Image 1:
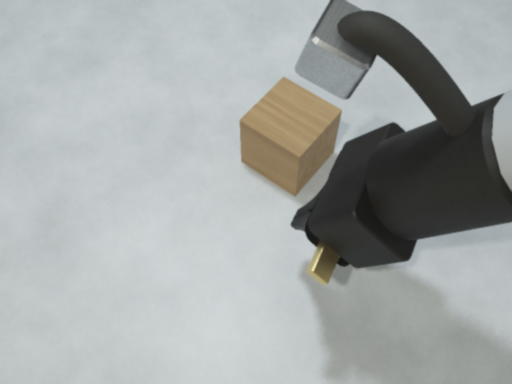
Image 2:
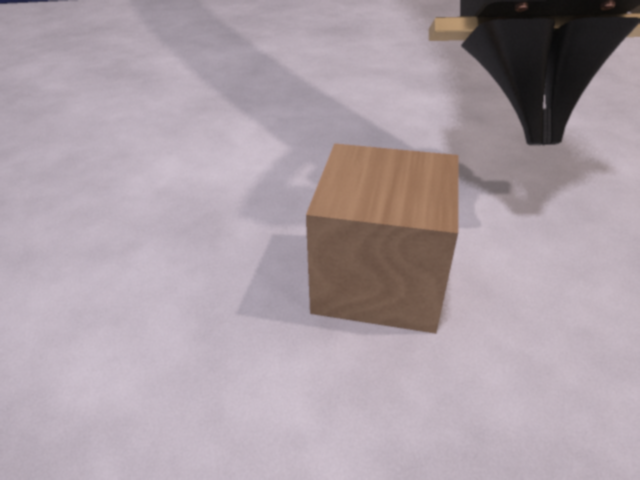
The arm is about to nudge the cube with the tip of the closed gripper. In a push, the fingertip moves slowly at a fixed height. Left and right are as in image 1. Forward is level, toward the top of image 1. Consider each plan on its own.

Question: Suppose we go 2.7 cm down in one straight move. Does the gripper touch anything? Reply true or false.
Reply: false

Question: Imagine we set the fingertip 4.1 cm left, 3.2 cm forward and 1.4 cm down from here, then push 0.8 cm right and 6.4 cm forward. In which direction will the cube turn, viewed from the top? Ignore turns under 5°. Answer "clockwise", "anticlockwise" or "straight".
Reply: clockwise

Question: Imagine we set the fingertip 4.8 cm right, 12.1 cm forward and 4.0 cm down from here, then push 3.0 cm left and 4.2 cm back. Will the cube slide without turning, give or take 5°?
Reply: No.

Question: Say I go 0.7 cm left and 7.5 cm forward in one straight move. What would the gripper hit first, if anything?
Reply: The cube

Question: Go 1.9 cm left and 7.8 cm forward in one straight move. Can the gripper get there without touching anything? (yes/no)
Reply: no
